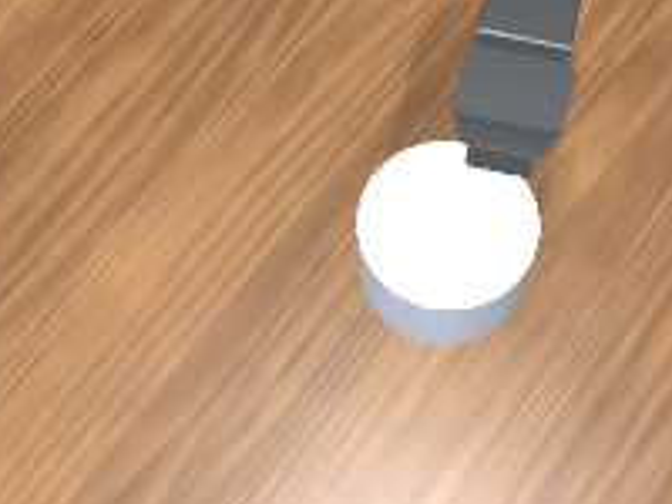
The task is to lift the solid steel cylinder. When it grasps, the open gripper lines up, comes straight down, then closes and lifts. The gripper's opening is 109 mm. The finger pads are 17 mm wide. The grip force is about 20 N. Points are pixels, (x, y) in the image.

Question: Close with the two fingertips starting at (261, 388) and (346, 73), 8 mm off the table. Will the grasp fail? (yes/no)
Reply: yes
